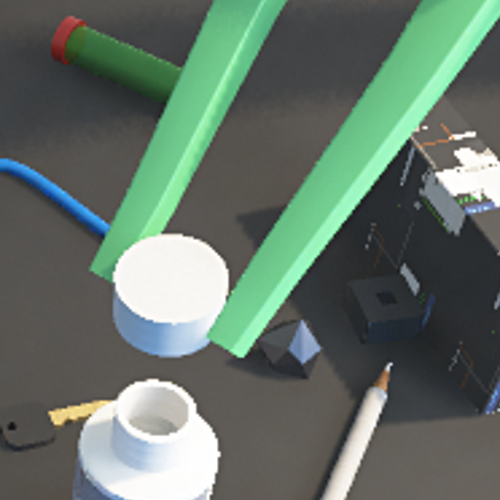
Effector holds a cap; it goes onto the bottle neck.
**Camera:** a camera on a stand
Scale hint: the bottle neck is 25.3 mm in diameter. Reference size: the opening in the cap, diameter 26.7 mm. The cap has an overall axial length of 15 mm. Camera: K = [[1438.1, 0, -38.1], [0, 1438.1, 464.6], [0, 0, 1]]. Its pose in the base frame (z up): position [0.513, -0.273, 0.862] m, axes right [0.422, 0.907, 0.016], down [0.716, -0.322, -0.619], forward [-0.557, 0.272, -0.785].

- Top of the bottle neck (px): (156, 410)
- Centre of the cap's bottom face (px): (167, 312)
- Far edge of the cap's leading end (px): (175, 270)
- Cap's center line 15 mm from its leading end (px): (171, 279)
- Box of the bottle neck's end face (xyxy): [117, 380, 195, 440]
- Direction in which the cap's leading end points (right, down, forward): [0.06, 0.52, 0.85]
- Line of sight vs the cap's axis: 38 deg
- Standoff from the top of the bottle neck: 47 mm
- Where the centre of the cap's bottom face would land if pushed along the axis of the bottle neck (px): (148, 420)
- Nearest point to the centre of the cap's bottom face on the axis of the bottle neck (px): (176, 302)

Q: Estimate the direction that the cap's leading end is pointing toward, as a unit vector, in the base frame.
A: [-0.07, 0.12, -0.99]

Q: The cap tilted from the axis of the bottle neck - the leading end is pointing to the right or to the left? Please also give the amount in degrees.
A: Right, 3 deg

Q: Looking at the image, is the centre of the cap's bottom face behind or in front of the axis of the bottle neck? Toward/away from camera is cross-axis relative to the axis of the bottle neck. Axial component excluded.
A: In front

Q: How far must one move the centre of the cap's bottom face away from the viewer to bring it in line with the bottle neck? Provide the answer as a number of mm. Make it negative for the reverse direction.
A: 5

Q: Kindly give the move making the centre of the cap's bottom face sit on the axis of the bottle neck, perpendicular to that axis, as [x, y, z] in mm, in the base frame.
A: [-2.6, 4.2, 0.0]

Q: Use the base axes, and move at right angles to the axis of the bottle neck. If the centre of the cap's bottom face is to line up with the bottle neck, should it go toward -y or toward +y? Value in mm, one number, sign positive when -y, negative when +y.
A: -4

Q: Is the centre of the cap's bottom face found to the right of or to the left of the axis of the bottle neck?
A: Left

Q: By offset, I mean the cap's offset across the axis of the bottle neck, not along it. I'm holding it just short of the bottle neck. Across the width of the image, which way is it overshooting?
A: To the left.
